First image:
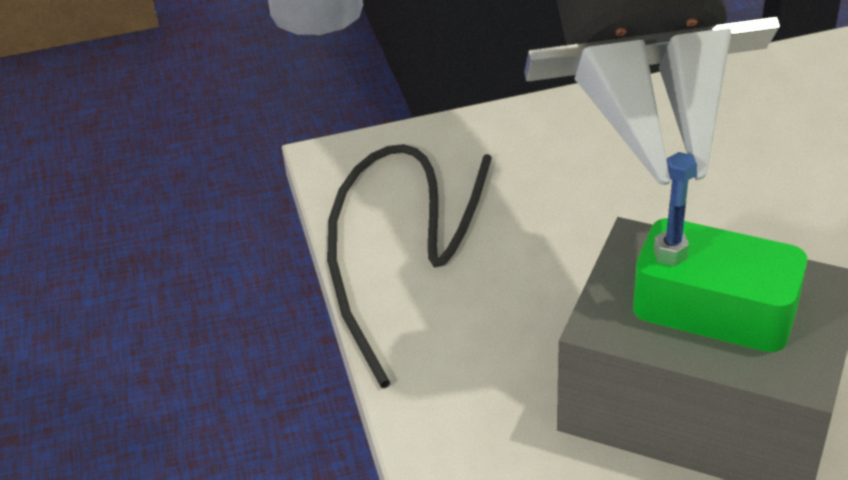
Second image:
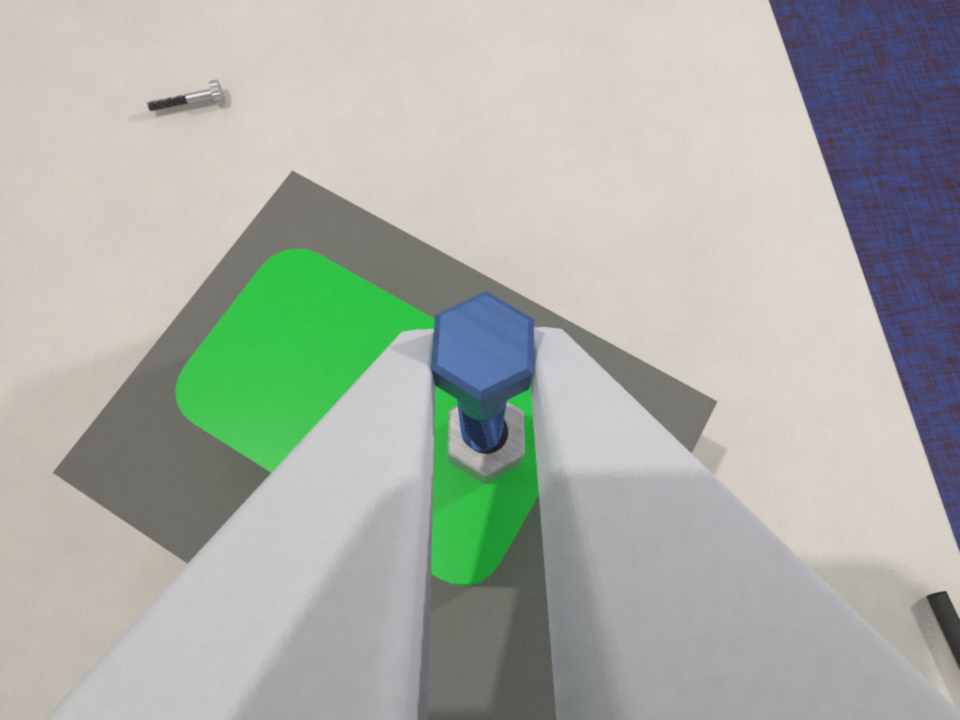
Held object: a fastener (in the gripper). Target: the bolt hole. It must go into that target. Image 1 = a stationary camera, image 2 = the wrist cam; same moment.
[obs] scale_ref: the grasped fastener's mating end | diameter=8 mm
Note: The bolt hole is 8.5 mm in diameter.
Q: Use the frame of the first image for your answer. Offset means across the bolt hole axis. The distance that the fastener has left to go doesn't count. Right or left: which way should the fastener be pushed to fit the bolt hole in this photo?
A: It should be pushed to the left.
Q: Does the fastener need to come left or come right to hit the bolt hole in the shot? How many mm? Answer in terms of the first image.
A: Left, 0.9 mm
